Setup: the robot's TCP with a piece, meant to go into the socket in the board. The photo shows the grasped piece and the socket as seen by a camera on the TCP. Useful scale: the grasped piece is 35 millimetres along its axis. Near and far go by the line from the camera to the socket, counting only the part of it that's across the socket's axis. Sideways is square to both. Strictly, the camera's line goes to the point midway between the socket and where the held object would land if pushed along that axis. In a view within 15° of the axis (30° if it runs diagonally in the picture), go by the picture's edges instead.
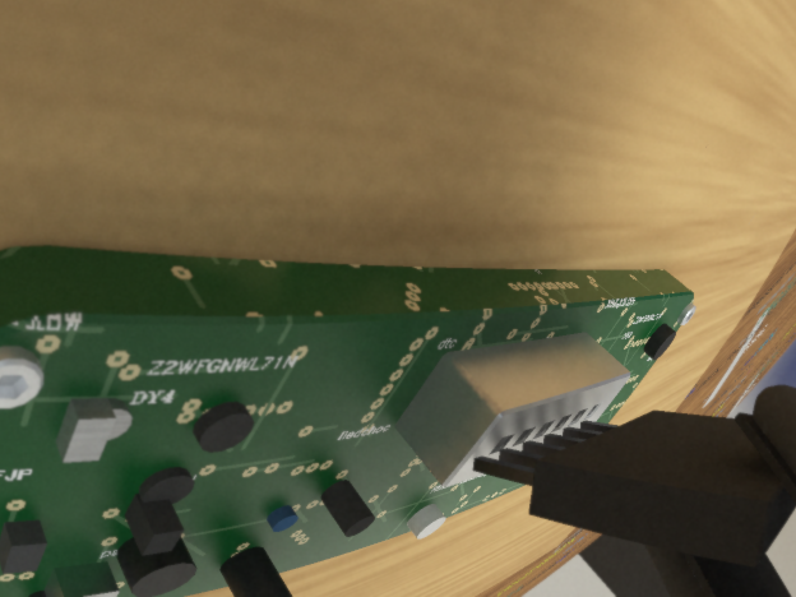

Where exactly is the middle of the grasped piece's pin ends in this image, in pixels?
[536, 443]
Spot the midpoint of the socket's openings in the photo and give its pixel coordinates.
[552, 426]
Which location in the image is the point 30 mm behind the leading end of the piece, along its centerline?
[758, 480]
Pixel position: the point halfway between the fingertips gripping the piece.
[734, 464]
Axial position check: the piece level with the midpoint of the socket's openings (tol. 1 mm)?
Yes
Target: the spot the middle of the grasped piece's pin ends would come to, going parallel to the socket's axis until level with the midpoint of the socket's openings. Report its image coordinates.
[531, 438]
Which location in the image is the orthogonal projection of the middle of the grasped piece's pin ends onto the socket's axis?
[557, 431]
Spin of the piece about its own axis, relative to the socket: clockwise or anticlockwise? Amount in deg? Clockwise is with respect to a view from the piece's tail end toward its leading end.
Anticlockwise, 1.0°
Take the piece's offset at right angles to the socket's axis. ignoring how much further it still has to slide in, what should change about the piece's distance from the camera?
make it farther
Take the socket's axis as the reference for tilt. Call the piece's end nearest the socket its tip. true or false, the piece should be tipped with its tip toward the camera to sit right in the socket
true
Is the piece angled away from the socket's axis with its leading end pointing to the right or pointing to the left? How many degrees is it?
Left, 28.9°
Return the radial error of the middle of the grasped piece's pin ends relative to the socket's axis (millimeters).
4.6 mm
